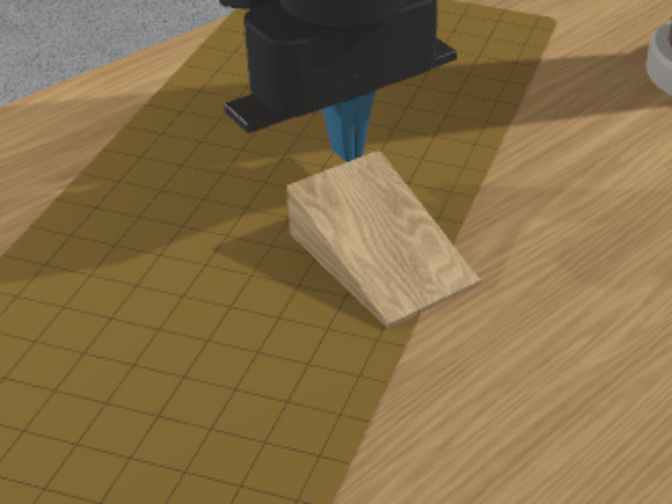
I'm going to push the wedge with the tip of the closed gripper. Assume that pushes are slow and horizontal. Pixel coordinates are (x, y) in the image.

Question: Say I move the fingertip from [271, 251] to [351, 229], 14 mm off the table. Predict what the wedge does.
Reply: It slides along with almost no turn.
